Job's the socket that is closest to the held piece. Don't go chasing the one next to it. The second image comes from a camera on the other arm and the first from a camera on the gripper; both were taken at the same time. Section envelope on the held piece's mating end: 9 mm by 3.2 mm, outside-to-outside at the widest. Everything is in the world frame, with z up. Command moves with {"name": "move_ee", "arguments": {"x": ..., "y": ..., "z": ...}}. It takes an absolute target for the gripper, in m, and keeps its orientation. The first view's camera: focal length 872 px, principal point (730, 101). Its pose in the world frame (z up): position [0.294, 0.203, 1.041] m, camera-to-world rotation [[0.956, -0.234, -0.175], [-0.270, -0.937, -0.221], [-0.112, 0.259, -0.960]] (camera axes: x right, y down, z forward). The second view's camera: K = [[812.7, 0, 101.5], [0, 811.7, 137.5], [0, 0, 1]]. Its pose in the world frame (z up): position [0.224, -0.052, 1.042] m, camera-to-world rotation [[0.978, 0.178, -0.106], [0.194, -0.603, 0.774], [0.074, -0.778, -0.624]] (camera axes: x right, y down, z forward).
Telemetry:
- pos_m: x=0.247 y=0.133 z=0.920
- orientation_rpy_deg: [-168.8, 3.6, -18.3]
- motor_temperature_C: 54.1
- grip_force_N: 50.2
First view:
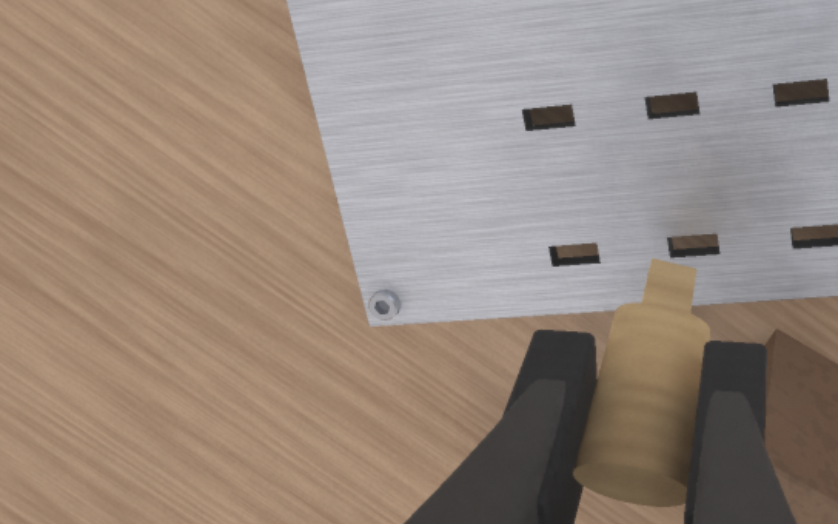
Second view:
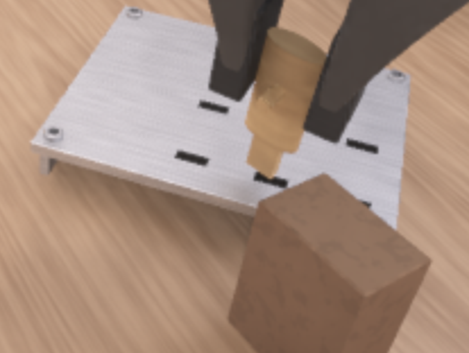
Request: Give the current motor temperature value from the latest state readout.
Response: 54.1 C
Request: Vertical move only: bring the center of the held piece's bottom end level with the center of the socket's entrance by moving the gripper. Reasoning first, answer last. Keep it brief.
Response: Now at x=0.247 y=0.133 z=0.920
Move by x=0.000 y=0.000 z=-0.005
x: 0.247 + 0.000 = 0.247
y: 0.133 + 0.000 = 0.133
z: 0.920 - 0.005 = 0.915
So: {"name": "move_ee", "arguments": {"x": 0.247, "y": 0.133, "z": 0.915}}
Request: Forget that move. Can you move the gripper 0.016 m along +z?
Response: {"name": "move_ee", "arguments": {"x": 0.247, "y": 0.133, "z": 0.936}}
